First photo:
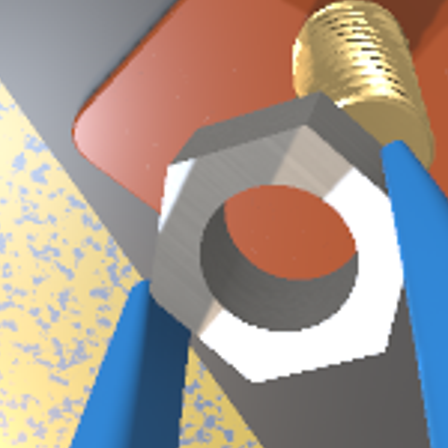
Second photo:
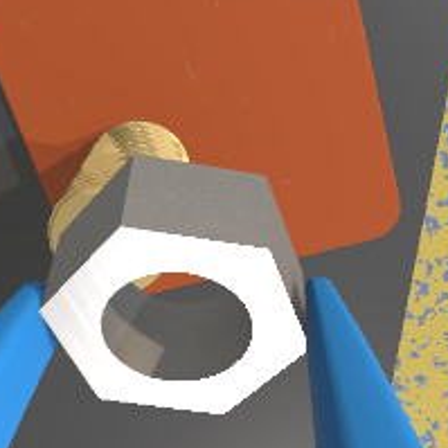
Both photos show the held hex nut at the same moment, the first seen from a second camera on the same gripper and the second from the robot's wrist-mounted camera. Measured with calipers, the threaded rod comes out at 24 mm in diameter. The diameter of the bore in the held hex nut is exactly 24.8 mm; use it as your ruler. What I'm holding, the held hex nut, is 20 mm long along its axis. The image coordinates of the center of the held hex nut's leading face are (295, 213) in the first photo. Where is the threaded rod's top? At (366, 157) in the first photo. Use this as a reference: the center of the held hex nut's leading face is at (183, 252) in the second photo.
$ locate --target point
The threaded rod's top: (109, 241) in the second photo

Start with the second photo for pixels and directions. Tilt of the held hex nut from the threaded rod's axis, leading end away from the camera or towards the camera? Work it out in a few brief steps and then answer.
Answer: If it were straight, the held hex nut would be seen about 25° from end-on
It's seen about 39° from end-on
Its back end leans 39 - 25 = 14° away from the camera, so its leading end points towards the camera
Answer: Towards
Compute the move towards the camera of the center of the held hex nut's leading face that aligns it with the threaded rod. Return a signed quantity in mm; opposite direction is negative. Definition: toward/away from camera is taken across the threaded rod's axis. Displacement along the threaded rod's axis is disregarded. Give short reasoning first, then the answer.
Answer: The second photo: leading end at (183, 252), threaded rod at (109, 241)
The first photo: leading end at (295, 213), threaded rod at (366, 157)
Let g be the gap along the axis, d the offset away from the second photo's camera, and s the offset to the right in the second photo
s ≈ 13.5 mm
In the second photo it looks -3.5 mm out along the axis: 0.43 g + 0.9 d - 0.09 s = -3.5
In the first photo it looks 7.6 mm out along the axis: 0.5 g - 0.87 d + 0.03 s = 7.6
Solving: g = 5.4 mm, d = -5.1 mm
Answer: -5.1
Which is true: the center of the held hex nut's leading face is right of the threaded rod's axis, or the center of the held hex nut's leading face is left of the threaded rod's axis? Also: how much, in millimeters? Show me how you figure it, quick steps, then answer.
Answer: Leading end at (183, 252), threaded rod at (109, 241)
Gap along the axis ≈ 5.4 mm
Pushed straight on, it lands at (186, 240)
Its miss has a component of 72.6 px right
Scale that way ≈ 5.37 px/mm
Offset = 72.6 / 5.37 = 13.5 mm
Answer: 13.5 mm right
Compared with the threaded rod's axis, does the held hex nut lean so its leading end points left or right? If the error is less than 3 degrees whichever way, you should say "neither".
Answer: Left
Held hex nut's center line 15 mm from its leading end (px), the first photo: (283, 247)
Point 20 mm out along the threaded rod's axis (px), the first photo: (375, 220)
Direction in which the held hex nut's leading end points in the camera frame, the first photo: [0.15, -0.38, 0.91]
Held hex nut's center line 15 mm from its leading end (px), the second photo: (179, 308)
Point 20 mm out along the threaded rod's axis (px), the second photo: (89, 289)
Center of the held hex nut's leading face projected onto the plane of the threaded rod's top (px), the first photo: (295, 197)
